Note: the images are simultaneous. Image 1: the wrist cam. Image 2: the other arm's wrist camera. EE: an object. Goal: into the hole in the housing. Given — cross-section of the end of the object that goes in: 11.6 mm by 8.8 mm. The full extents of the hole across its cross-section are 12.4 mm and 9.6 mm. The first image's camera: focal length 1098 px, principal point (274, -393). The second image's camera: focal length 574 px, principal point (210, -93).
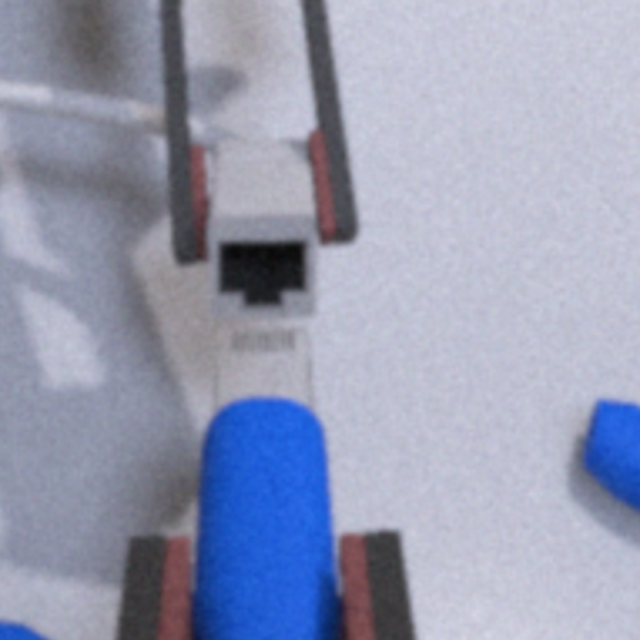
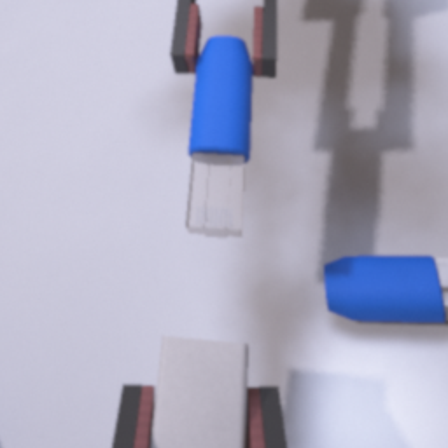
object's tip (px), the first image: (263, 355)
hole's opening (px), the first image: (262, 266)
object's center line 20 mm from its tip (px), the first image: (264, 481)
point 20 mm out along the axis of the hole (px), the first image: (263, 362)
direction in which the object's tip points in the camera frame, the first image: [-0.02, -0.01, 1.00]
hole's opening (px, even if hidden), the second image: (207, 342)
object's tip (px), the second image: (214, 232)
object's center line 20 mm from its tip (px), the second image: (220, 135)
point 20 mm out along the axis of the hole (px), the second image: (214, 224)
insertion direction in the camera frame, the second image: [-0.08, 0.76, -0.64]
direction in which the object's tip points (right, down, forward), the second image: [-0.08, 0.76, -0.64]
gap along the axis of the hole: 18.6 mm
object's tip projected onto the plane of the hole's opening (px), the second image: (207, 342)
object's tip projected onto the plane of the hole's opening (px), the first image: (262, 266)
